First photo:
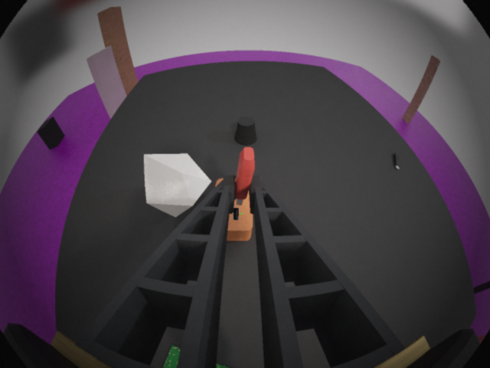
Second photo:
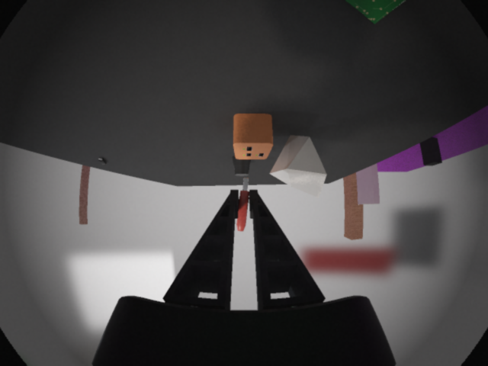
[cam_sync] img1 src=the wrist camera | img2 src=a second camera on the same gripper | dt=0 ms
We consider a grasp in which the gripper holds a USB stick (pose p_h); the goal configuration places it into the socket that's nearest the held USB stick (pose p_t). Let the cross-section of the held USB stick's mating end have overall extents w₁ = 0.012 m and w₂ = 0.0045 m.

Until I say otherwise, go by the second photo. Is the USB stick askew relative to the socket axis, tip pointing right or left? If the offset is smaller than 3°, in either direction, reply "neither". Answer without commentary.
right

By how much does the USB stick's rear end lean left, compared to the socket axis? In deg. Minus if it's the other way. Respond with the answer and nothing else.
6
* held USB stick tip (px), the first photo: (239, 198)
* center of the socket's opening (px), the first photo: (236, 213)
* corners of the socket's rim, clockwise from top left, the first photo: (233, 207), (238, 207), (238, 219), (233, 219)
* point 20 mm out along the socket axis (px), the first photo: (235, 203)
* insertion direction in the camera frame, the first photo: [-0.02, 0.58, 0.81]
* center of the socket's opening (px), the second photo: (249, 148)
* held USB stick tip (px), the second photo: (246, 178)
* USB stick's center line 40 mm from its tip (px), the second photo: (241, 220)
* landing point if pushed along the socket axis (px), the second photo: (246, 148)
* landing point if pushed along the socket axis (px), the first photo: (239, 215)
